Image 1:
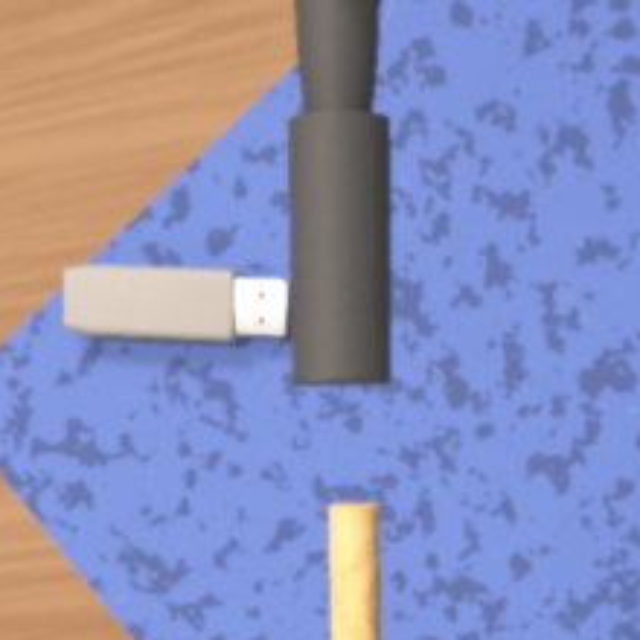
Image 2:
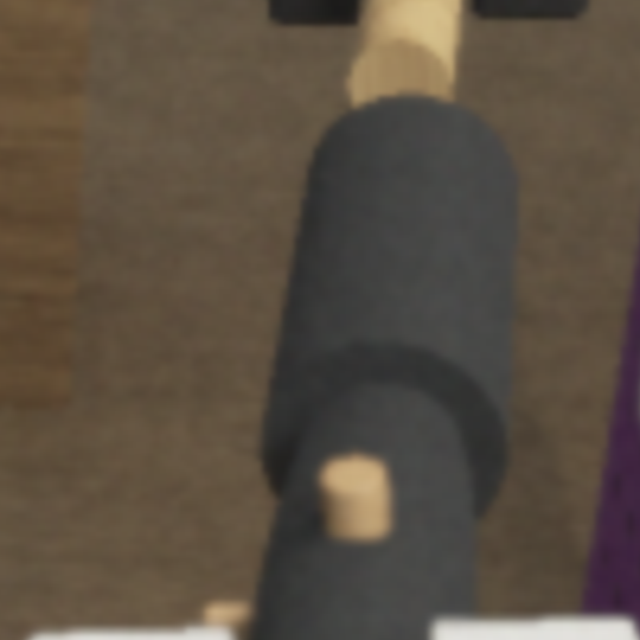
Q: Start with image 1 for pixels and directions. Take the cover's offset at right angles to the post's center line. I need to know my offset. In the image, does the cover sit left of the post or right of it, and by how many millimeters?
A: Left of it, 1.1 mm

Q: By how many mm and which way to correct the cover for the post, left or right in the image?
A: 1.1 mm right

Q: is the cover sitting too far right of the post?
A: no
